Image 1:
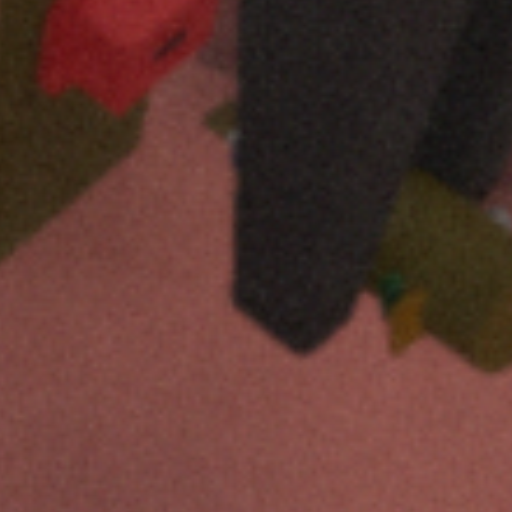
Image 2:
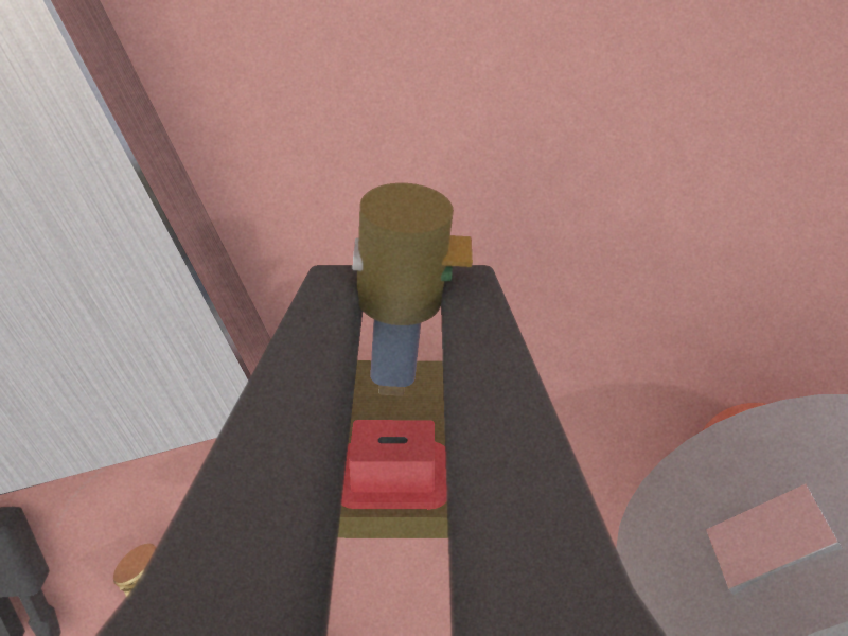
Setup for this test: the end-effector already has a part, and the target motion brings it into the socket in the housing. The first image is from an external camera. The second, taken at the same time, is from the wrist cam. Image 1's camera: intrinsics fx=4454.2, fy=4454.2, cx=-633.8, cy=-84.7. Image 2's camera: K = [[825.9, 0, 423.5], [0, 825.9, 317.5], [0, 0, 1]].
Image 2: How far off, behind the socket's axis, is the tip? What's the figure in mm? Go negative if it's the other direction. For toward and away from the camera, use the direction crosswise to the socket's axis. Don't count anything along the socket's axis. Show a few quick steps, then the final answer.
Image 2: tip at (391, 393), socket at (392, 440)
Image 1: tip at (216, 110), socket at (169, 45)
Let g be the gap along the axis, d the offset away from image 2's camera, and s the offset to the right in image 2
s ≈ -0.1 mm
In image 2 it looks 6.6 mm out along the axis: 0.77 g + 0.64 d = 6.6
In image 1 it looks 6.2 mm out along the axis: 0.94 g + 0.28 d - 0.17 s = 6.2
Solving: g = 5.5 mm, d = 3.7 mm
=> 3.7
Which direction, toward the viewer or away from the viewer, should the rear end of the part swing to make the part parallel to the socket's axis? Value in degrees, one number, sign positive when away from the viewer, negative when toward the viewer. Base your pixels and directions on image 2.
12
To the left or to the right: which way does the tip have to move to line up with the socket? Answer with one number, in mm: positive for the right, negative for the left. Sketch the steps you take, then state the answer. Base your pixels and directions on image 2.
Tip at (391, 393), socket at (392, 440)
Gap along the axis ≈ 5.4 mm
Pushed straight in, it lands at (391, 423)
Its miss has a component of 0.4 px to the left
Scale that way ≈ 6.96 px/mm
Offset = 0.4 / 6.96 = 0.1 mm
=> 0.1
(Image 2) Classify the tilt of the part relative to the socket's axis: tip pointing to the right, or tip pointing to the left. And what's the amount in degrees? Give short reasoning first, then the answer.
Tip at (391, 393)
30 mm back along its center line: (405, 225)
If it were straight, that would be at (386, 197)
The difference has a component of 18.0 px to the right
At about 8.32 px/mm, that's 18.0 / 8.32 = 2.2 mm
Its rear end leans asin(2.2 / 30) = 4° that way, so its tip points to the left
=> Left, 4°
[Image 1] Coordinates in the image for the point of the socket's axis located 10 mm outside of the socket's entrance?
(264, 117)
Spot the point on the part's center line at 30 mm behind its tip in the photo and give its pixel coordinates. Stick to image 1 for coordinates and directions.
(496, 300)
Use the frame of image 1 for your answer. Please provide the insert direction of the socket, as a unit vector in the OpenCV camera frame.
[-0.68, -0.56, 0.47]
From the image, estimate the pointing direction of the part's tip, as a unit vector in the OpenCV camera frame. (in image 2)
[-0.08, 0.72, 0.69]
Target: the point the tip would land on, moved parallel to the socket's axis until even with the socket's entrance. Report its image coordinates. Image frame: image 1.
(166, 72)
